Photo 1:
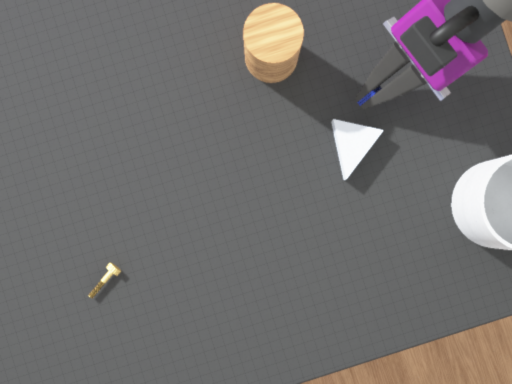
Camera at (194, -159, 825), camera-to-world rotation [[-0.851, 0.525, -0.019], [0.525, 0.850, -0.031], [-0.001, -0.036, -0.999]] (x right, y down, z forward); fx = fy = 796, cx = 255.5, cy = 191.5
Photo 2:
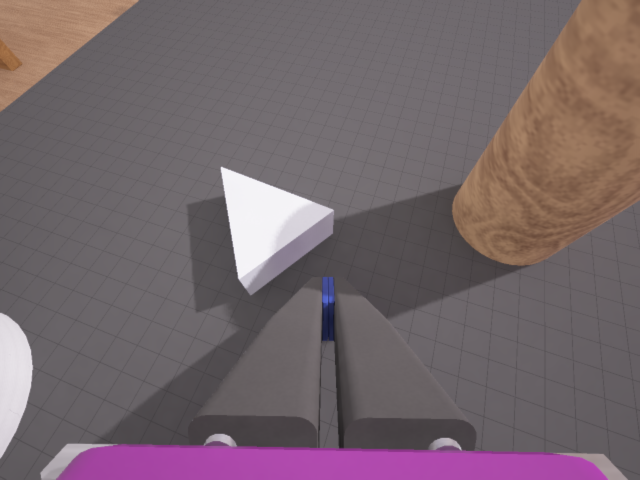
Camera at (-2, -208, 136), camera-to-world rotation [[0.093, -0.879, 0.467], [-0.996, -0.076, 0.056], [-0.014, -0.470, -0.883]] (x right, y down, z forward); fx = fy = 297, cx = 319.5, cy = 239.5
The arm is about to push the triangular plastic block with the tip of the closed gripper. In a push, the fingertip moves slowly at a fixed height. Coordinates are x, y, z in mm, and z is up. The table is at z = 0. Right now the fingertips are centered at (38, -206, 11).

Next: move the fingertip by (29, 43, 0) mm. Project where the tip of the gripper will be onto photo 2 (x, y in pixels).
(244, 229)

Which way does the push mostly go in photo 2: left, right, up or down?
left

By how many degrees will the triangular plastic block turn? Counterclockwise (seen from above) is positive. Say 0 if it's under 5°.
-45

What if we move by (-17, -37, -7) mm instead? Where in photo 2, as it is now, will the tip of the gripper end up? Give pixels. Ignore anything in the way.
(413, 344)

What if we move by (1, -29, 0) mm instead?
(395, 297)

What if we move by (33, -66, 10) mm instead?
(482, 227)
